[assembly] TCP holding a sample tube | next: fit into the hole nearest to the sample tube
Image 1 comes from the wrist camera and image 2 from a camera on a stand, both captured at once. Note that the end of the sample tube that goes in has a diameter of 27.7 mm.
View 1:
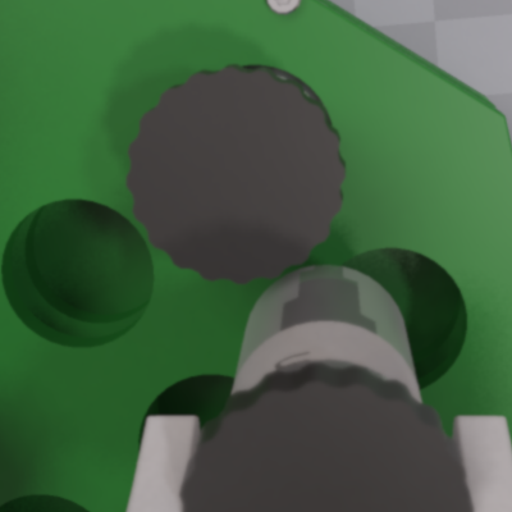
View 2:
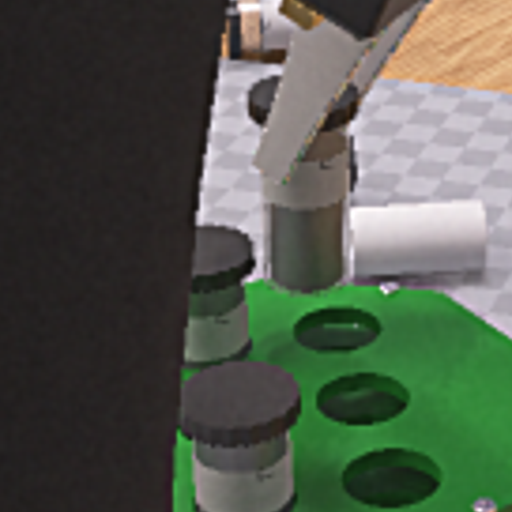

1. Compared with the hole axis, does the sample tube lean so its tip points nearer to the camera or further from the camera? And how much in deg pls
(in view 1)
0 degrees

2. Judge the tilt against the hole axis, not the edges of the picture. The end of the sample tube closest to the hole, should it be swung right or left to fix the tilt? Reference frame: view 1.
It should be swung right.

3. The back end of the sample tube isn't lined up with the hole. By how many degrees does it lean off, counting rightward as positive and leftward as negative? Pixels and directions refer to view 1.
+2°

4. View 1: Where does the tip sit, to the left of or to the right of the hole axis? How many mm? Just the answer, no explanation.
11.7 mm left

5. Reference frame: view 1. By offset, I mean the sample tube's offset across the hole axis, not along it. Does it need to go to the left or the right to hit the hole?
right

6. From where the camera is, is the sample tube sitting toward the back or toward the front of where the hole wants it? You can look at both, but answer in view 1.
front
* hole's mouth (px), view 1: [390, 322]
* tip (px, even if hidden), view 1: [325, 341]
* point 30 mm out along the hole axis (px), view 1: [394, 375]
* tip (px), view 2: [307, 279]
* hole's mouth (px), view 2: [337, 329]
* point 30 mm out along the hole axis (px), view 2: [334, 250]
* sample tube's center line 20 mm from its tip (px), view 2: [306, 224]
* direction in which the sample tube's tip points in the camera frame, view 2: [-0.03, 0.91, 0.41]
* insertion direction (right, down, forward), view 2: [-0.01, 0.90, 0.44]
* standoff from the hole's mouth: 24.6 mm
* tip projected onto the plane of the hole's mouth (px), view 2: [310, 344]
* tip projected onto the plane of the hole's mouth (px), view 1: [329, 301]

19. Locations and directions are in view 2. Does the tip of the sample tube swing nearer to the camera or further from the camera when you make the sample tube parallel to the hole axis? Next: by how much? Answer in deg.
1 degree further

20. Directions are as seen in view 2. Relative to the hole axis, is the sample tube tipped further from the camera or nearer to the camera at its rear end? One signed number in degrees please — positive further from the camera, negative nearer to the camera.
1

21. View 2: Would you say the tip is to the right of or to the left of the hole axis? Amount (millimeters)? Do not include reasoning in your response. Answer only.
9.1 mm left

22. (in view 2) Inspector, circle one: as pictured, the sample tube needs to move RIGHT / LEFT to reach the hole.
Right
